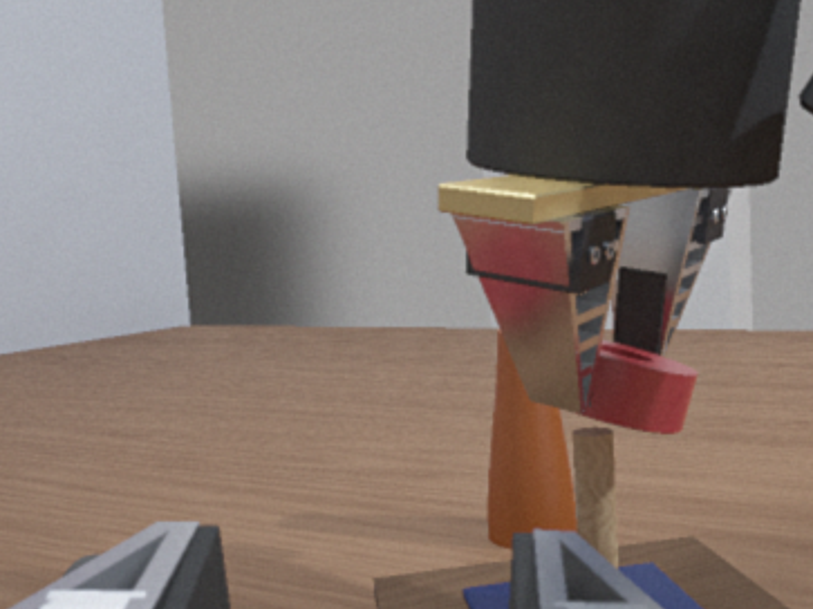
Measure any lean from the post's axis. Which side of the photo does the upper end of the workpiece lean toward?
The right.

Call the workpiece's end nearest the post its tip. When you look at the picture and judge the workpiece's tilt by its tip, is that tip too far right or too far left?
The tip is too far left.

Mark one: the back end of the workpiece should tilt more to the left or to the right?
left

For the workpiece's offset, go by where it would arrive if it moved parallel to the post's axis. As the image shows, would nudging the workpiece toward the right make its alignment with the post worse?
Yes

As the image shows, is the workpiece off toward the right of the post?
Yes

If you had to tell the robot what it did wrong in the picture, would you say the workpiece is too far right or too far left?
I'd say it's too far right.
